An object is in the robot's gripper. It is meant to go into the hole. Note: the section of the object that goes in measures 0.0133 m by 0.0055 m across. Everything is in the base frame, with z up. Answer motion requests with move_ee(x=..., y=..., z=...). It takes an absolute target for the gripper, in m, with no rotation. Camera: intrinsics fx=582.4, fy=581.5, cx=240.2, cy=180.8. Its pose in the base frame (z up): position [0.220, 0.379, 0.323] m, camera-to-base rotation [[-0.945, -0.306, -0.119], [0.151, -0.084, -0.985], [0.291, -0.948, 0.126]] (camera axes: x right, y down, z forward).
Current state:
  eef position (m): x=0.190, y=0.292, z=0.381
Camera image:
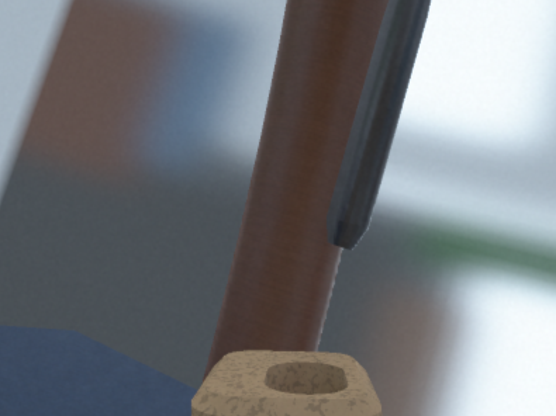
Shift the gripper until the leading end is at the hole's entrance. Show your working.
Now at x=0.190, y=0.292, z=0.381
Move by x=0.000, y=0.001, z=-0.021
x: 0.190 + 0.000 = 0.190
y: 0.292 + 0.001 = 0.293
z: 0.381 - 0.021 = 0.360
Answer: move_ee(x=0.190, y=0.293, z=0.360)
